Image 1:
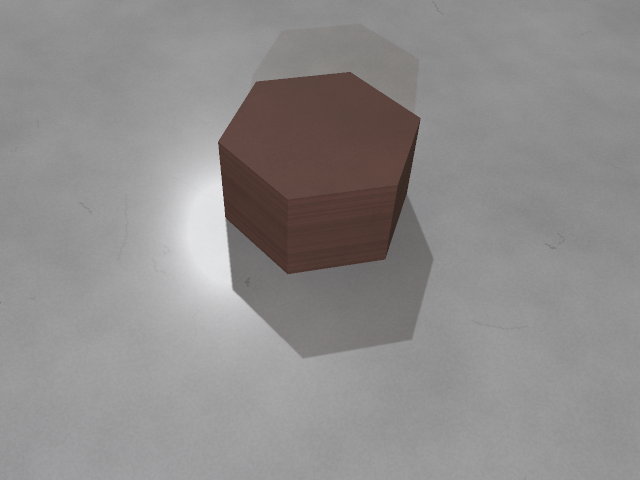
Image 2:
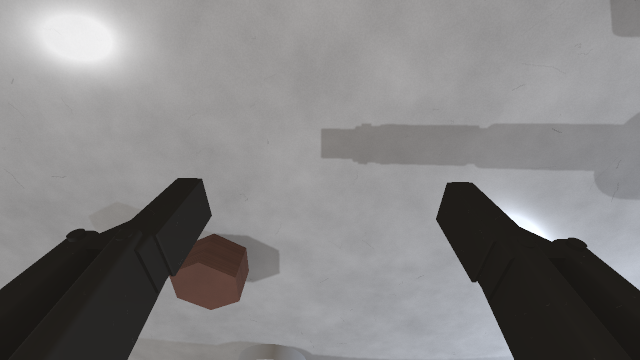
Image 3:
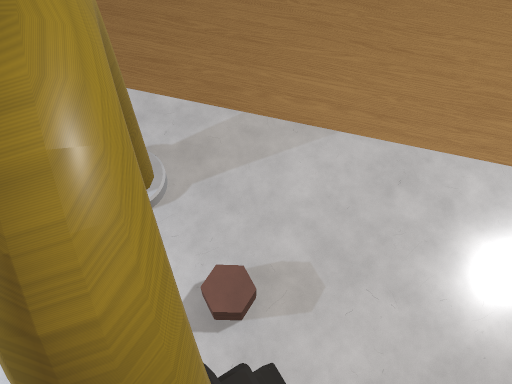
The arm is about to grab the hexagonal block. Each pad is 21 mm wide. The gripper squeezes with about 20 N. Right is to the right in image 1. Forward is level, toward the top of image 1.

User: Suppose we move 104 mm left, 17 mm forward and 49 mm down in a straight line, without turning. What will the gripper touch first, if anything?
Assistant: The hexagonal block
